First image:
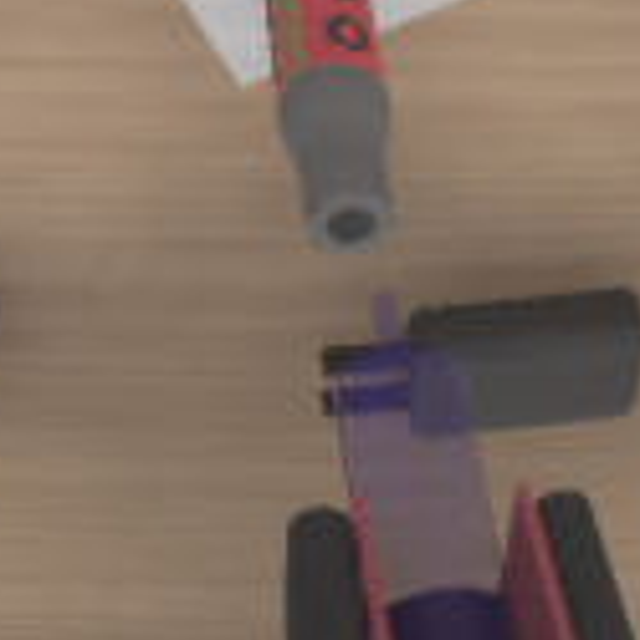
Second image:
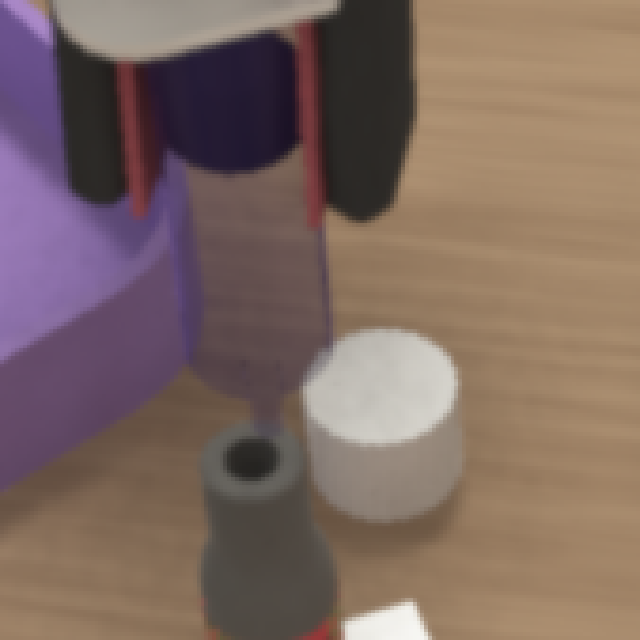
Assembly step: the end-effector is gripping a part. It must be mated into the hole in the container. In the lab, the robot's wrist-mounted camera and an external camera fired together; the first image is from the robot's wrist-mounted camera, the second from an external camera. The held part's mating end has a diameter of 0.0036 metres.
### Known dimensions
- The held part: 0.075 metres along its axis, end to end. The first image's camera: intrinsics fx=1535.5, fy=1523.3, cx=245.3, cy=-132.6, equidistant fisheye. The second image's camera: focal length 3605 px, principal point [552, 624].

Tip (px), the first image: [383, 298]
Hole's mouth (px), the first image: [350, 226]
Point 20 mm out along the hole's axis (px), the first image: [370, 360]
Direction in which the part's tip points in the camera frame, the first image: [-0.07, -0.56, 0.82]
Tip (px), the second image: [268, 426]
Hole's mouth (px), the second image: [252, 459]
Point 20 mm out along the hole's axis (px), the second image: [233, 321]
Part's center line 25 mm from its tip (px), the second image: [249, 250]
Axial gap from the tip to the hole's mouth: 8.7 mm
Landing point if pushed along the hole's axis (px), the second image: [276, 484]
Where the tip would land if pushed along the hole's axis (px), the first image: [374, 243]
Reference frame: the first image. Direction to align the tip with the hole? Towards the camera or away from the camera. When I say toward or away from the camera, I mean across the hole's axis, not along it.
Towards
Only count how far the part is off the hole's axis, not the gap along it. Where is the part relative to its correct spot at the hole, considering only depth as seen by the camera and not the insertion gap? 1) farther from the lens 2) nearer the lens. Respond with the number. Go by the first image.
1
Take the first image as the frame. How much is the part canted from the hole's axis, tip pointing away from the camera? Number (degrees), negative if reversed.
-1
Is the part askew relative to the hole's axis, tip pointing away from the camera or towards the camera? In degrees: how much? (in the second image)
1 degree away
